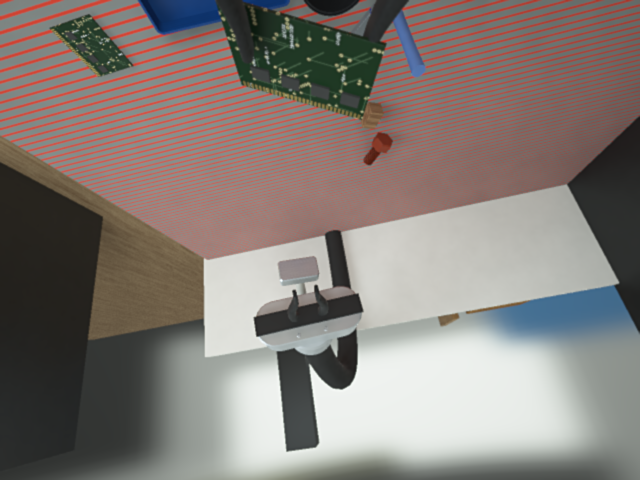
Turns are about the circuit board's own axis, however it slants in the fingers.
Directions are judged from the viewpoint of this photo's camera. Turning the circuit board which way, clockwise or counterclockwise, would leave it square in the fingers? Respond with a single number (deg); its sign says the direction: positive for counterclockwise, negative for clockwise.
15
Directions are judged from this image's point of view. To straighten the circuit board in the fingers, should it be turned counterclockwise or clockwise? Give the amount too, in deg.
15° counterclockwise
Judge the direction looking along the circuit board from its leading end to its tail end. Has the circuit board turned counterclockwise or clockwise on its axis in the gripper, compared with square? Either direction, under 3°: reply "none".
counterclockwise
